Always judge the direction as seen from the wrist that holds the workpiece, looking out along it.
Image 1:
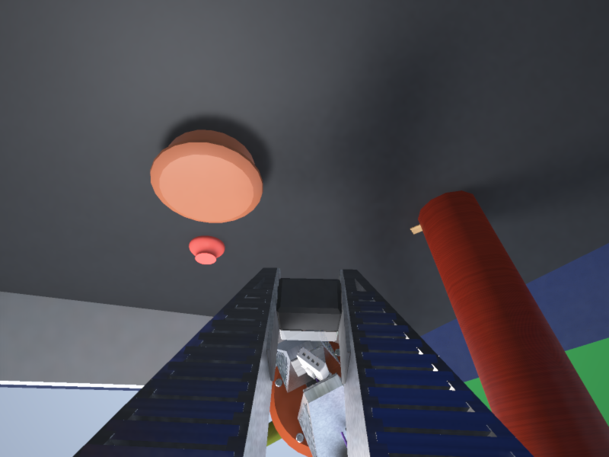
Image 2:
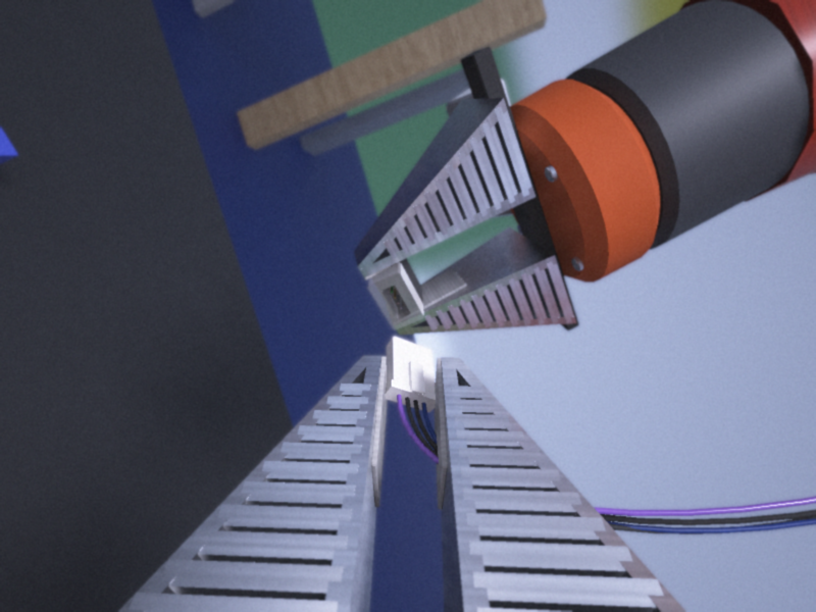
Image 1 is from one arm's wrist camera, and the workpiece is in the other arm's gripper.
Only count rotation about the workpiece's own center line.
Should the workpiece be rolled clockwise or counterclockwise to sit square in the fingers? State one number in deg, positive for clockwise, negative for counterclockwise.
-28.4
